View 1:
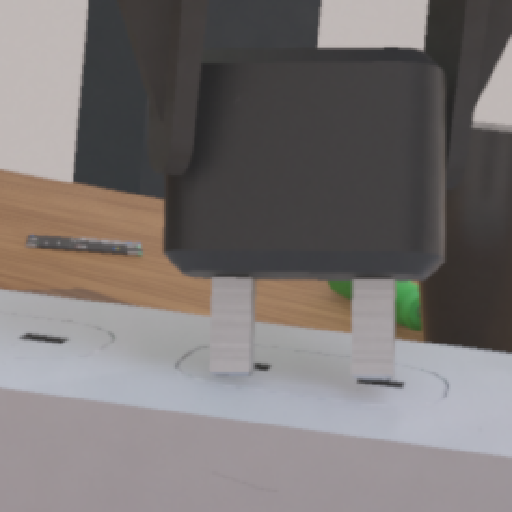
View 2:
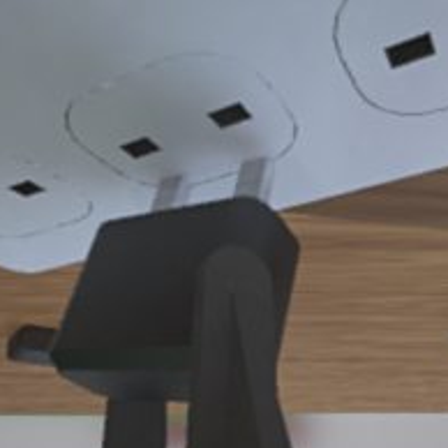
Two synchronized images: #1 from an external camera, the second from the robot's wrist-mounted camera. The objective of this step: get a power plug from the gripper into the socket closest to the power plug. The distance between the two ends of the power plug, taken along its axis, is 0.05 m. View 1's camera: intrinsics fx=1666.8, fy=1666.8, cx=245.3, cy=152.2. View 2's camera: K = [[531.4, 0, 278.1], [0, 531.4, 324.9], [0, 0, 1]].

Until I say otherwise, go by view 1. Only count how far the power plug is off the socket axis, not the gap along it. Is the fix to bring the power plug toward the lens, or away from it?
Away from the lens, 12.5 mm.
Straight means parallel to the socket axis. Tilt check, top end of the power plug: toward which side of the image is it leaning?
Left
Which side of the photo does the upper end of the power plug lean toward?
The left.
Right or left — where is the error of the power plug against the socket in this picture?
Left
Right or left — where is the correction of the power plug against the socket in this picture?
Right
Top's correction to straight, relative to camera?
13.4° toward the camera.
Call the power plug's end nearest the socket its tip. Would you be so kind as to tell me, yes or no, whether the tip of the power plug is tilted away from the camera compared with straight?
No
